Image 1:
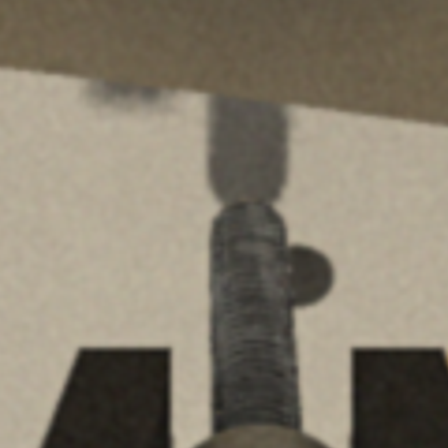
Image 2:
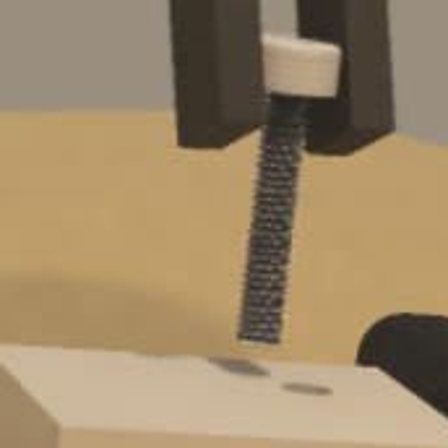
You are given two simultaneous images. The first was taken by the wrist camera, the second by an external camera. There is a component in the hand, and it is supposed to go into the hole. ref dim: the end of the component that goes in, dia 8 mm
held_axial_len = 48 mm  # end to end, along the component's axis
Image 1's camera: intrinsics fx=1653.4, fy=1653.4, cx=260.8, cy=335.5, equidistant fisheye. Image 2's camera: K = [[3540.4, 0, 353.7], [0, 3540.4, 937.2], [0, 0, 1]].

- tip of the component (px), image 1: (248, 231)
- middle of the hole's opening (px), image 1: (295, 277)
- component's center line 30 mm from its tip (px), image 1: (256, 416)
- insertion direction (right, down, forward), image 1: [-0.01, -0.61, 0.79]
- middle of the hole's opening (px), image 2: (306, 389)
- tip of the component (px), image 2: (258, 343)
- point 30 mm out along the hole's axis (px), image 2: (329, 203)
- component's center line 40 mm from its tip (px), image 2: (287, 93)
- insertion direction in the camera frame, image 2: [-0.12, 0.93, 0.34]
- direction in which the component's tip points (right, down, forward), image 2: [-0.13, 0.95, 0.30]
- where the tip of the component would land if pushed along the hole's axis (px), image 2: (254, 375)
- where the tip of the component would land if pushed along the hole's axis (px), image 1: (248, 202)

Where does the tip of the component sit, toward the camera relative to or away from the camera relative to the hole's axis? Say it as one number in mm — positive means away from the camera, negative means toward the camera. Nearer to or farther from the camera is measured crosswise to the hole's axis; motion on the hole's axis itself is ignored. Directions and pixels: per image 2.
6.3

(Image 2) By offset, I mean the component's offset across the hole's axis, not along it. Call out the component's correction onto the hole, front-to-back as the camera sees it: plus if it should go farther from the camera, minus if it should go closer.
-6.3 mm

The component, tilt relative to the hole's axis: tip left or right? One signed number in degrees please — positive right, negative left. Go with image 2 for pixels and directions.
-0.3

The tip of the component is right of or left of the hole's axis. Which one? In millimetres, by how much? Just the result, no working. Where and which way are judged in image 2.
left, 8.7 mm

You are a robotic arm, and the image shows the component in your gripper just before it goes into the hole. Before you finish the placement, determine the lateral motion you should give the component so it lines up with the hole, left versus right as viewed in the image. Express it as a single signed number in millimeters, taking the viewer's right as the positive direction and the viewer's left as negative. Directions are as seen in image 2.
+8.7 mm

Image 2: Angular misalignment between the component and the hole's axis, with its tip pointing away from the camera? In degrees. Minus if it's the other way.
-2.6

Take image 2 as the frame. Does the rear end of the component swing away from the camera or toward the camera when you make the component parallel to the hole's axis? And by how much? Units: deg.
toward, 2.6 deg

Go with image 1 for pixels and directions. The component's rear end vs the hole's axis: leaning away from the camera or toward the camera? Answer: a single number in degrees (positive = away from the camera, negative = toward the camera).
-2.2
